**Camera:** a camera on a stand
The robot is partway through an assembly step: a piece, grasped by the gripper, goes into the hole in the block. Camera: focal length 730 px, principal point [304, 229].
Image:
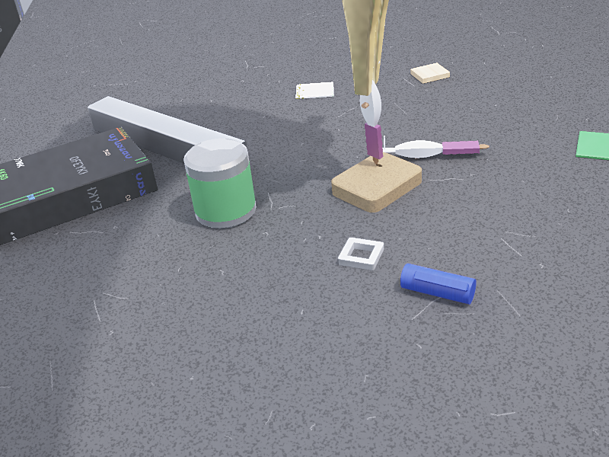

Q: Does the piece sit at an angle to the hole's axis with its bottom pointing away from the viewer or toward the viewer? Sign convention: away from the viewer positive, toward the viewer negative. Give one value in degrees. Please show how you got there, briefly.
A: Bottom at [376, 163]
30 mm back along its center line: [372, 122]
If it were straight, that would be at [374, 119]
The difference has a component of 2.9 px toward the viewer
At about 0.79 px/mm, that's 2.9 / 0.79 = 3.7 mm
Its tail end leans asin(3.7 / 30) = 7° that way, so its bottom points away from the viewer
Final answer: +7

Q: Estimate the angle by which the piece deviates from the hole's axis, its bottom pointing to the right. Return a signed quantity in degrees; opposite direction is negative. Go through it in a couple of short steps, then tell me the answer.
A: Bottom at [376, 163]
30 mm back along its center line: [372, 122]
If it were straight, that would be at [374, 119]
The difference has a component of 2.2 px to the left
At about 1.72 px/mm, that's 2.2 / 1.72 = 1.3 mm
Its tail end leans asin(1.3 / 30) = 2° that way, so its bottom points to the right
Final answer: +2

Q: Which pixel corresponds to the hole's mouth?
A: [379, 165]

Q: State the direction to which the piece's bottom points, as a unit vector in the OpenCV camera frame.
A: [0.14, 0.73, 0.67]

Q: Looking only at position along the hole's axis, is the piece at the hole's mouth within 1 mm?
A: yes

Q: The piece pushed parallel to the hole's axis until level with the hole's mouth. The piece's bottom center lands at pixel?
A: [376, 164]

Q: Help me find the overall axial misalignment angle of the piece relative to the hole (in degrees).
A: 7 degrees
